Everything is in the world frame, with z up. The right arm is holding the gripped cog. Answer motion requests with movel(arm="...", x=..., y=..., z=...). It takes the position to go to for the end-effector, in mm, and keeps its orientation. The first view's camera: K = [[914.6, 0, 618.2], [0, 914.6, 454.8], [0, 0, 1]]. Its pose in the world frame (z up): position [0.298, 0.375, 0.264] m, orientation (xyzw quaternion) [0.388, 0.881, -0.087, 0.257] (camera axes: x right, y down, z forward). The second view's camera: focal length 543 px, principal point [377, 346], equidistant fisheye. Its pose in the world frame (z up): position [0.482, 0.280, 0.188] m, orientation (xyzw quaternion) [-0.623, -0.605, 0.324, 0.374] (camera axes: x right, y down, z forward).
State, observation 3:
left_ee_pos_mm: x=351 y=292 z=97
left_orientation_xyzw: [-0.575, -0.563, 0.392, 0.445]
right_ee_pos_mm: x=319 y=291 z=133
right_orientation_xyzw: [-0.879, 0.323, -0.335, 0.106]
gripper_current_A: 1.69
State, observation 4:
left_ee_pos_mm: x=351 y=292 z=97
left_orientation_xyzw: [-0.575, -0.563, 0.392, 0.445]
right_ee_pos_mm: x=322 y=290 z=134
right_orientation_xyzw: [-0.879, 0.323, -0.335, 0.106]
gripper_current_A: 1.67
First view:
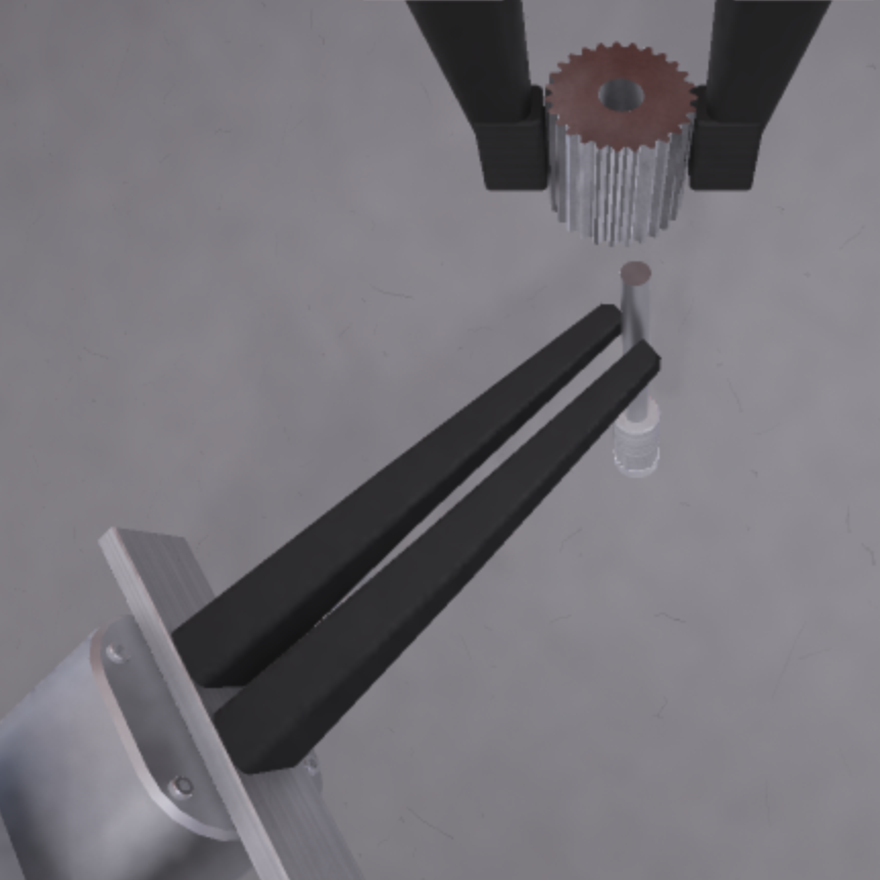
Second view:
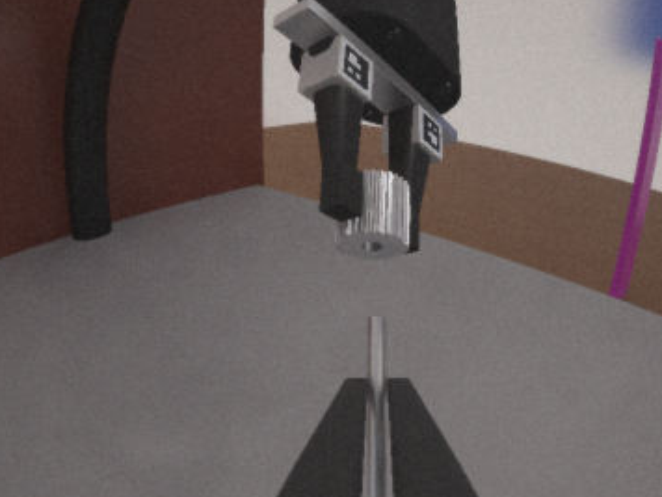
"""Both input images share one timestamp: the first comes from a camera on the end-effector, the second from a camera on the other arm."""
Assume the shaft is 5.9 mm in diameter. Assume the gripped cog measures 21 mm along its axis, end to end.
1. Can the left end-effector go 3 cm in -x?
movel(arm="left", x=321, y=292, z=97)
